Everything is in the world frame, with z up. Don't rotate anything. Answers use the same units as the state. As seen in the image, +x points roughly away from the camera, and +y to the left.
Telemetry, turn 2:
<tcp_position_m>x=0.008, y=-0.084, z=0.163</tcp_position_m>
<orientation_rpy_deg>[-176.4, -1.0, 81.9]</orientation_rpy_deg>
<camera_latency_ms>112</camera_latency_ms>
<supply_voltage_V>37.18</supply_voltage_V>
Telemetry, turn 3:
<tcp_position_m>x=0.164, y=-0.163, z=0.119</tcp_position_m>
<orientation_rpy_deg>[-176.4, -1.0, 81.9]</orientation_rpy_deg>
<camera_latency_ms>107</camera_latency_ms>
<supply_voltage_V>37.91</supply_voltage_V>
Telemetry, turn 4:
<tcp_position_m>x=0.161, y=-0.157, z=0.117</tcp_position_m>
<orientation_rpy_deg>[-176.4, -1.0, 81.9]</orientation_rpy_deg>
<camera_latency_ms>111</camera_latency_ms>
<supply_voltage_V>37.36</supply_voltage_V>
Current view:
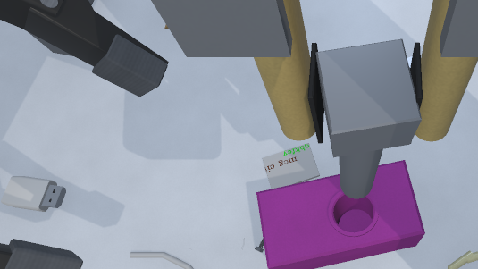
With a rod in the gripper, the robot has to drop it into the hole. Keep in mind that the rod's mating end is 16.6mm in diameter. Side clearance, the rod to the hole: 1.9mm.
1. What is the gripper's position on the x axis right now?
0.161 m
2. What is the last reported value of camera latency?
111 ms
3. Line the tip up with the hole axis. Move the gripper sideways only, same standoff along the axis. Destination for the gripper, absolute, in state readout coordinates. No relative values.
x=0.147, y=-0.154, z=0.117
